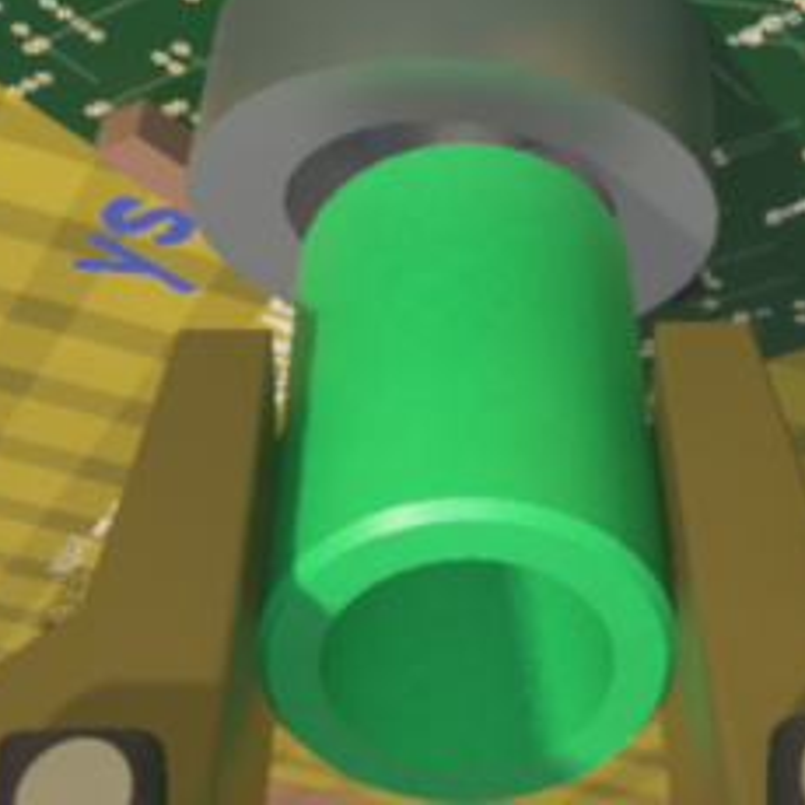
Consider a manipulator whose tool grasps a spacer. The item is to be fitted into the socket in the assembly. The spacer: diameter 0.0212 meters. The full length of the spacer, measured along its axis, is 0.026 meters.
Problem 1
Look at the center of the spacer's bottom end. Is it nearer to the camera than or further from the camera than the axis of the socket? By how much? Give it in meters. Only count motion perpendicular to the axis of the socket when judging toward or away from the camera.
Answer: 0.0029 m nearer
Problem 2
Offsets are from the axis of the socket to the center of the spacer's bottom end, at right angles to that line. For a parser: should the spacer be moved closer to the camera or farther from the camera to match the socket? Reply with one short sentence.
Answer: It should be moved farther from the camera.
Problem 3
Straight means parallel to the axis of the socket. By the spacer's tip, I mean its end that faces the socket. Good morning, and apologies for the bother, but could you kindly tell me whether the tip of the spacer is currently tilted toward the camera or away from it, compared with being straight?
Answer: Away
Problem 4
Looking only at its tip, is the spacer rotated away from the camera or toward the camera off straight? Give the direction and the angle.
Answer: Away from the camera, 19°
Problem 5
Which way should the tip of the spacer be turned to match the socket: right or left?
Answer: Right
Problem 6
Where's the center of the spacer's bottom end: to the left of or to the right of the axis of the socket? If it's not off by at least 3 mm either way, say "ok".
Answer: ok
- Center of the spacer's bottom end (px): (464, 278)
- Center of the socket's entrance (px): (449, 215)
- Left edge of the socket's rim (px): (284, 202)
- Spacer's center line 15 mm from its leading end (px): (465, 480)
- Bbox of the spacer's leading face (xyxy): [298, 144, 628, 404]
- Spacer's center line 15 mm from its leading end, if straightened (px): (446, 530)
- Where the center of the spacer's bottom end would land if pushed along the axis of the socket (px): (470, 193)
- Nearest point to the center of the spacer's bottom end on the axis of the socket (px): (443, 300)
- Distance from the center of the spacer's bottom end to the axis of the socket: 0.0032 m
